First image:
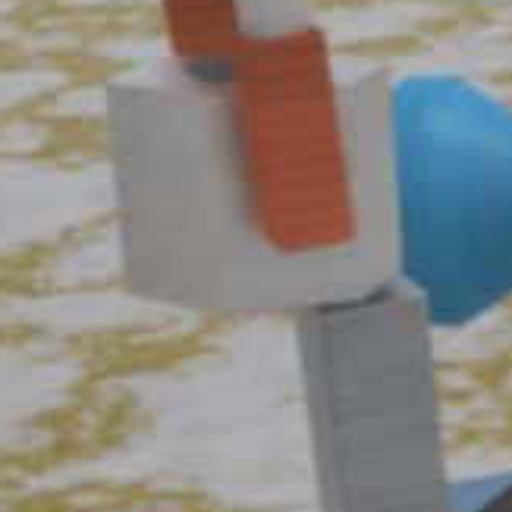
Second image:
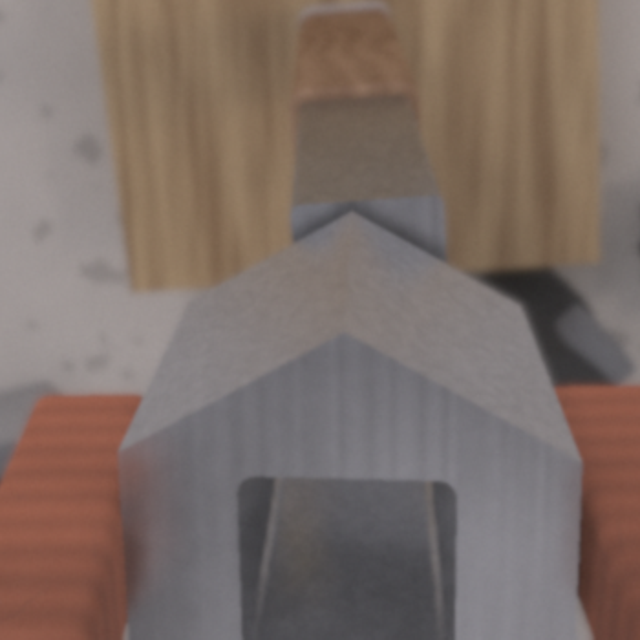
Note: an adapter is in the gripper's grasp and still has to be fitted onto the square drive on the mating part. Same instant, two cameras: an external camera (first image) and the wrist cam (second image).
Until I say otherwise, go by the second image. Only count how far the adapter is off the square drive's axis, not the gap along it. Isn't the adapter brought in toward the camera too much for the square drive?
No

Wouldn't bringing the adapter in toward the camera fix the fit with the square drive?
Yes

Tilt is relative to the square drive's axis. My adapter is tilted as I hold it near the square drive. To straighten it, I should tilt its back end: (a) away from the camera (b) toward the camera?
a

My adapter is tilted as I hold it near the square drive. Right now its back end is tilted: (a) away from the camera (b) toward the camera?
b

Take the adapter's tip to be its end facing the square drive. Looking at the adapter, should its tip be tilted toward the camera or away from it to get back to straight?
toward

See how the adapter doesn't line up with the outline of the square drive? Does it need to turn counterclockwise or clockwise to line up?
counterclockwise

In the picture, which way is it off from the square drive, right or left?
left

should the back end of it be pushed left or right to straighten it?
right

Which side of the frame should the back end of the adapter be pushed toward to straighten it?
Right

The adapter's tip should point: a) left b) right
a
